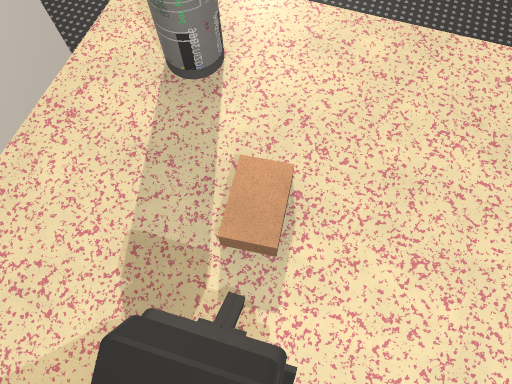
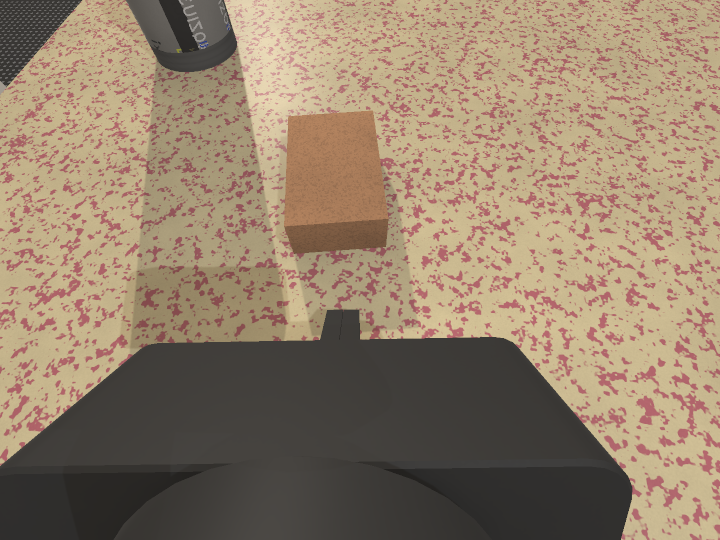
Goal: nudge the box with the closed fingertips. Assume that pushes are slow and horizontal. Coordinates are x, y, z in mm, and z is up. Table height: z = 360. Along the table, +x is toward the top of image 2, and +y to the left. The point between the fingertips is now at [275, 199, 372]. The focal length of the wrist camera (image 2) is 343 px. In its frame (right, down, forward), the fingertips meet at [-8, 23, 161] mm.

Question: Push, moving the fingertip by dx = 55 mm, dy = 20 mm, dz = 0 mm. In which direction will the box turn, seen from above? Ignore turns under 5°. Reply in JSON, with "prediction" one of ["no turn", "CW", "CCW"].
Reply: {"prediction": "CW"}

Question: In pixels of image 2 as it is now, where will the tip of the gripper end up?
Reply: [310, 222]

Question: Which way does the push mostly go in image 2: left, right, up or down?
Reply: up

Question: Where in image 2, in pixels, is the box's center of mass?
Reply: [335, 179]

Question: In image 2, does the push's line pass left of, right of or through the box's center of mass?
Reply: Left of it
